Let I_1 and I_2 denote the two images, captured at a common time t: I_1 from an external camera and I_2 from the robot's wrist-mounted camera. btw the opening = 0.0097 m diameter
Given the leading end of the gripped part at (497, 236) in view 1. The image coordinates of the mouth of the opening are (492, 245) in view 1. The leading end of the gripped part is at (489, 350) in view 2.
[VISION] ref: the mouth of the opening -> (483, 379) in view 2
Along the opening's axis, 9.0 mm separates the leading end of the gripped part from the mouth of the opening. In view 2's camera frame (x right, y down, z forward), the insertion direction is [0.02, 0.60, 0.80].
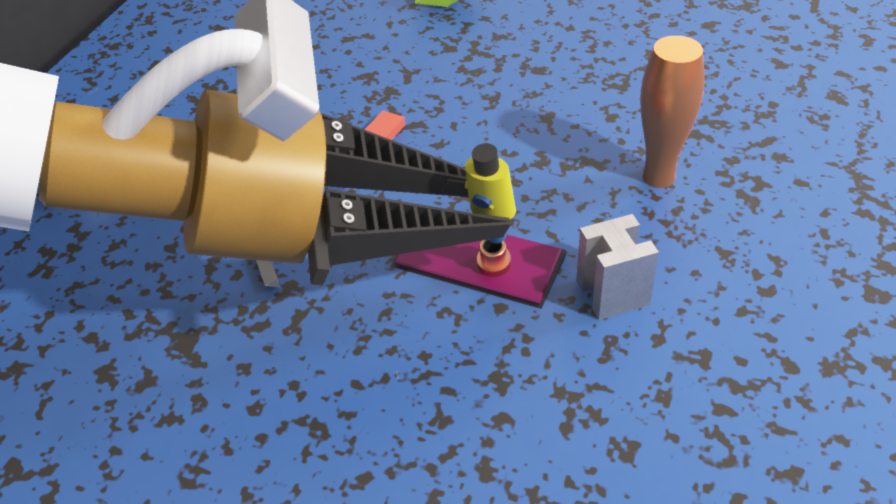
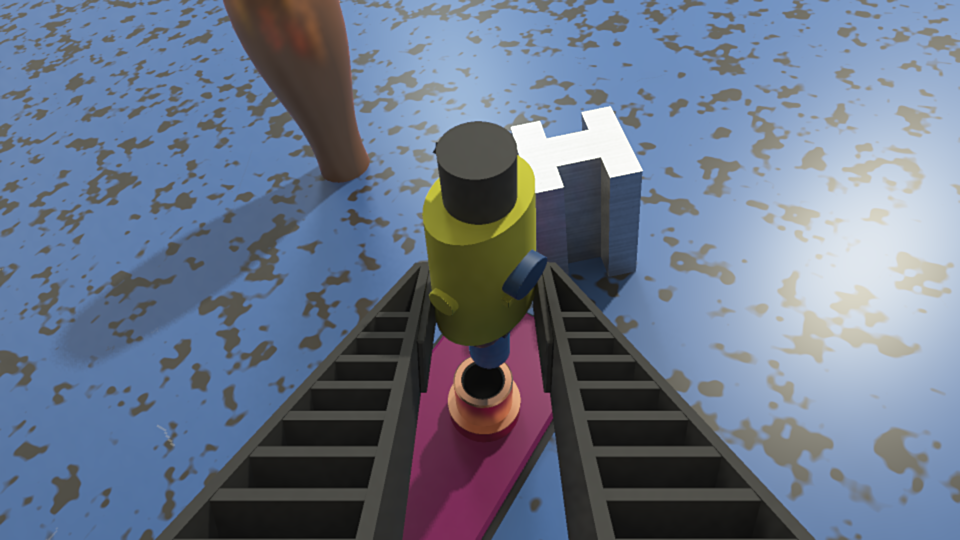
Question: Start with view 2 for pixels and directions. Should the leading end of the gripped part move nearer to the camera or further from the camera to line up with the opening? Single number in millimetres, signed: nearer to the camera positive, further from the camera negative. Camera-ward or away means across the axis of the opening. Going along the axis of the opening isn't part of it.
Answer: +2.6

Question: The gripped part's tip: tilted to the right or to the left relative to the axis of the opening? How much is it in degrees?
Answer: 1.0° right

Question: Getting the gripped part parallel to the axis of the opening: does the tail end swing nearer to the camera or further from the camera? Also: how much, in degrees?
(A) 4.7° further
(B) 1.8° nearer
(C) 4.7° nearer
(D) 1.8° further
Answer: D

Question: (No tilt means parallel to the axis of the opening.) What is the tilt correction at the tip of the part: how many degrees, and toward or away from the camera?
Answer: 1.8° toward the camera
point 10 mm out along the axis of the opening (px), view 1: (491, 233)
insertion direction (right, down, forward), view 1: [0.10, 0.61, 0.79]
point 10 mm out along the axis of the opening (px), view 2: (482, 358)
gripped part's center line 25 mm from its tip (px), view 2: (485, 291)
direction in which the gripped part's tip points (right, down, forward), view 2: [0.04, 0.57, 0.82]
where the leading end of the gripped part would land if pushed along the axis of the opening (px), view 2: (490, 369)
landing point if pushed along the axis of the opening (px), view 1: (497, 247)

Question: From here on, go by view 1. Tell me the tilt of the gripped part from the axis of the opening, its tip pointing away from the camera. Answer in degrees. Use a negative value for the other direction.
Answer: -0.7

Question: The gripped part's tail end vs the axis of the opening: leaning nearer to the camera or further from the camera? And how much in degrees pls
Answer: 0.7° further

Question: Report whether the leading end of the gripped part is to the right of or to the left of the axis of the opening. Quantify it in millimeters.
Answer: 2.8 mm right

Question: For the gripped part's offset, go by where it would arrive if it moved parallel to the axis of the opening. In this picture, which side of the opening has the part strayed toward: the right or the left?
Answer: It has strayed toward the right.
